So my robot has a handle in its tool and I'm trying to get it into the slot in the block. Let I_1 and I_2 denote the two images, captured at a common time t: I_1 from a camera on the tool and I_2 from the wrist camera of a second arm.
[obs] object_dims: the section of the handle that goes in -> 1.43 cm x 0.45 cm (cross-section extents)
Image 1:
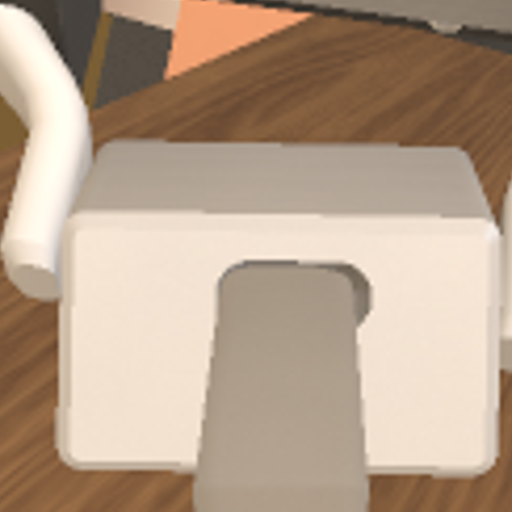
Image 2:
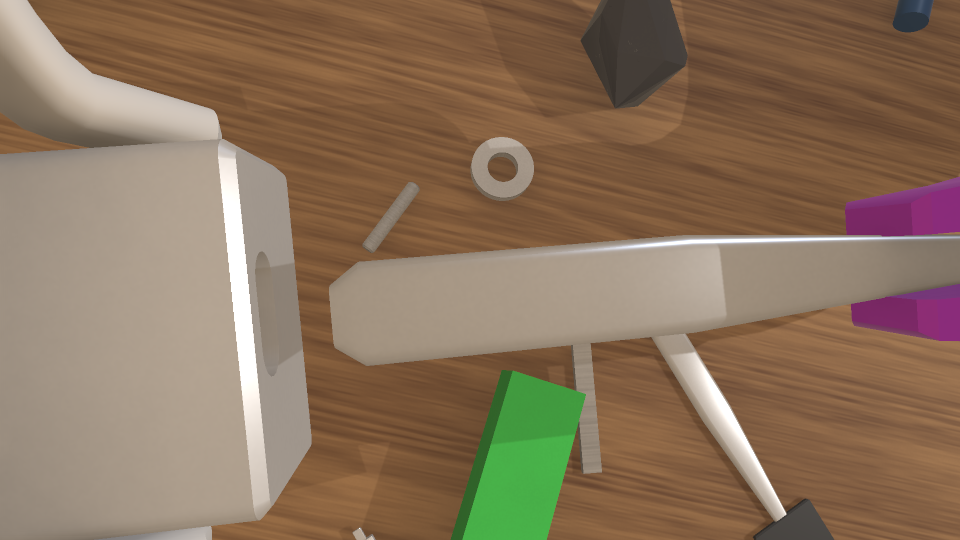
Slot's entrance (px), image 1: [293, 297]
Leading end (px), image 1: [287, 278]
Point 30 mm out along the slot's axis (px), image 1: [293, 392]
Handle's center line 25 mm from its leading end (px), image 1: [284, 367]
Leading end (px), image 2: [332, 316]
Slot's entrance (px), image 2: [267, 313]
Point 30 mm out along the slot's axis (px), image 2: [476, 294]
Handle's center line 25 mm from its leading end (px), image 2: [514, 300]
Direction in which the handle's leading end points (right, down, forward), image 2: [-0.99, 0.08, -0.11]
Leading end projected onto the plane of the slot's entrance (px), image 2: [257, 323]
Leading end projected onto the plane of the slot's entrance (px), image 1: [287, 252]
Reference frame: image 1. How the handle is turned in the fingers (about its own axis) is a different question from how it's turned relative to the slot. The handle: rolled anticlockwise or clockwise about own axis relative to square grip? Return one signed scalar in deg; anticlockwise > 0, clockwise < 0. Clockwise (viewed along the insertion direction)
0
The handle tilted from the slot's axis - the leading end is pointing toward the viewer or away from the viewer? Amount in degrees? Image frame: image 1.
2° toward
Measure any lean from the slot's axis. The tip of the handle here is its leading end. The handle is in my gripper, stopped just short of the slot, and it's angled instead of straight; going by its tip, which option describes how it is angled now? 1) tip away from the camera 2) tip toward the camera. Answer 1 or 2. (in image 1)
2
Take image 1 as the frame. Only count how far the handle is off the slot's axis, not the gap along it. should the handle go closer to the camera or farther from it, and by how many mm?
farther from the camera, 5 mm
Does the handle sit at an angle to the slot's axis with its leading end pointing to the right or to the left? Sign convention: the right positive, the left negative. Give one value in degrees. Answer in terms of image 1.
0
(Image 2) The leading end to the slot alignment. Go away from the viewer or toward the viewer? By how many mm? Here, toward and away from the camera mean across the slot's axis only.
5 mm away
